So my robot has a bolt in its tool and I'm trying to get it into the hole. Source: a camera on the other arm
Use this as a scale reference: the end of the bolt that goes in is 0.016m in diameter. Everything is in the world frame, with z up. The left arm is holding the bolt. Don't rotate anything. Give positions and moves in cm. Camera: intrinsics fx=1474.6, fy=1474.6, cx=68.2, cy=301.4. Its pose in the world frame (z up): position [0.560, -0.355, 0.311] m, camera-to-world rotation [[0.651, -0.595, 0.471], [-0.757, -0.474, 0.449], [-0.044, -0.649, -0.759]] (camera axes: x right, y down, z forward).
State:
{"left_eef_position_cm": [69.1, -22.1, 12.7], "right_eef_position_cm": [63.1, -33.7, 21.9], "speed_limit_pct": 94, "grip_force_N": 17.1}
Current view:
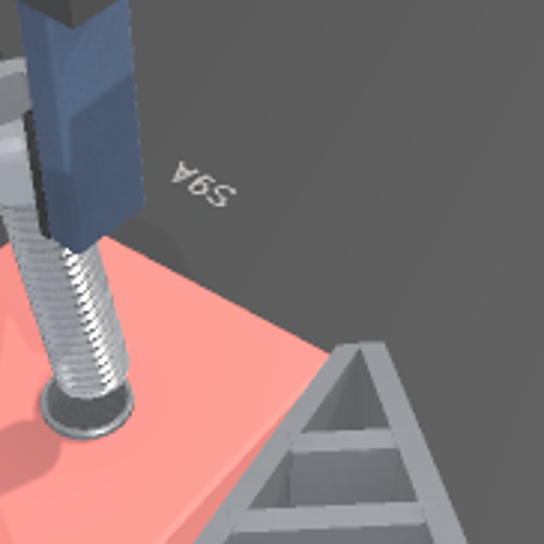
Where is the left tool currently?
[69.1, -22.1, 12.7]
